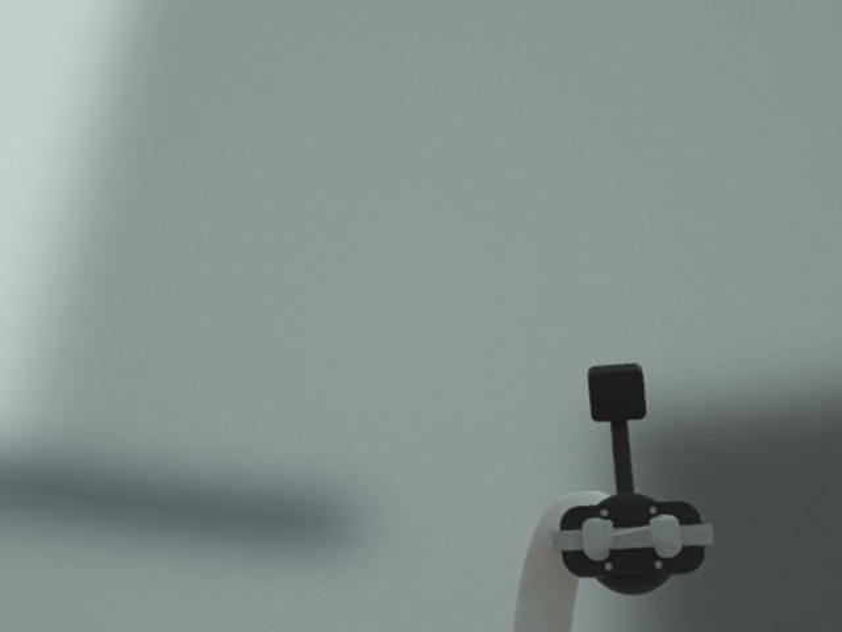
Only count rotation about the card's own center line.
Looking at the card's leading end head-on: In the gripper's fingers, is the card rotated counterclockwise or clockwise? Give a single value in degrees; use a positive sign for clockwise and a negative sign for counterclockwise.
-8
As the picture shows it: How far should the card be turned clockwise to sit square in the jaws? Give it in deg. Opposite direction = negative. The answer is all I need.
+8
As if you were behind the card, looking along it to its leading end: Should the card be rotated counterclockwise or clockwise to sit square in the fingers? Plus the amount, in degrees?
counterclockwise, 8 degrees
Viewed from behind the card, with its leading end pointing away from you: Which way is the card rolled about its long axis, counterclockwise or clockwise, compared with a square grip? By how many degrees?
clockwise, 8 degrees
